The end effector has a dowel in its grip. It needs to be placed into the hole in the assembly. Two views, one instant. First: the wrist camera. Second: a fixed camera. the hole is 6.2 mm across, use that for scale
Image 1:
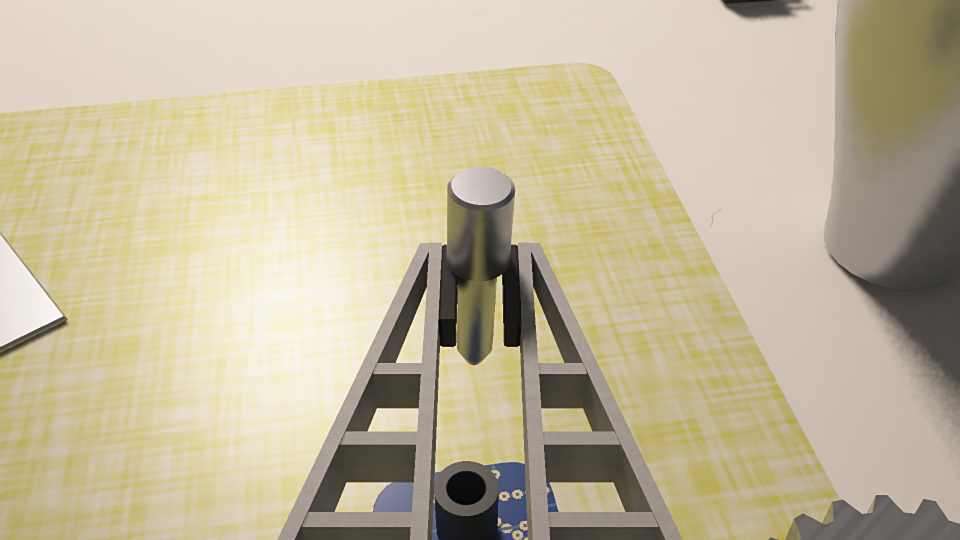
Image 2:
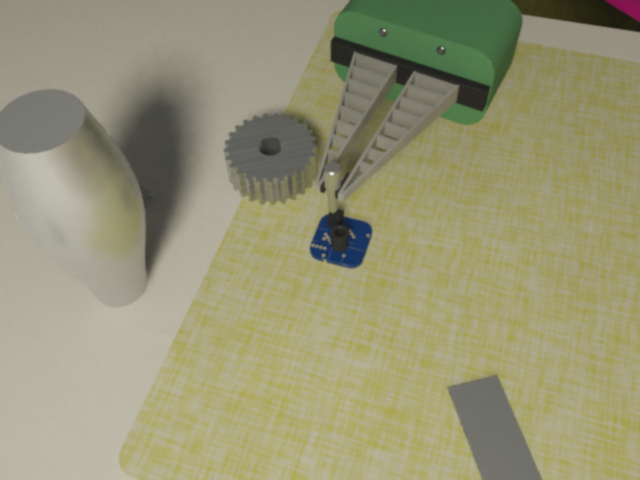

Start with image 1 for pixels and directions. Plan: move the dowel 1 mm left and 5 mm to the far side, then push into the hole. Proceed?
No. That move goes the wrong way. Swing the dowel's tail end 2.5° to the far side, pivoting on its tip. Move the dowel 1 mm left and 5 mm to the near side. Then guide it straight in.
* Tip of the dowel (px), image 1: [473, 359]
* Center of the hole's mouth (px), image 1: [466, 487]
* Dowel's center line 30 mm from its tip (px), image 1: [480, 203]
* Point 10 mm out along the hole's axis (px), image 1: [465, 449]
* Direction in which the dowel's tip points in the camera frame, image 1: [-0.03, 0.71, 0.71]
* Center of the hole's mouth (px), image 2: [339, 232]
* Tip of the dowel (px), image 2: [333, 211]
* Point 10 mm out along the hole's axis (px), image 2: [339, 221]
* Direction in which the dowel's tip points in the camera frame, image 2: [0.03, 0.61, 0.79]
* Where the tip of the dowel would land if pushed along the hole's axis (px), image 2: [333, 238]
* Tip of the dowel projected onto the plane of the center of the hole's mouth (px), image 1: [474, 459]
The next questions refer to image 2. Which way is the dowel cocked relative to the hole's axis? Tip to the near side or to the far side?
Near side
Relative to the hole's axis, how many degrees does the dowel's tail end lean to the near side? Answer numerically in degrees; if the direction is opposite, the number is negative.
-3.1
